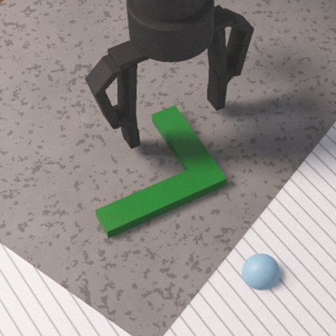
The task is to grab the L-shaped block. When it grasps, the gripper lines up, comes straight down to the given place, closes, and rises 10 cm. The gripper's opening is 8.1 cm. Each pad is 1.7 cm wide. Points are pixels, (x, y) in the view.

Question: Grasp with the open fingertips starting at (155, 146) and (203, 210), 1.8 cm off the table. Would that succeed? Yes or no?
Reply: No
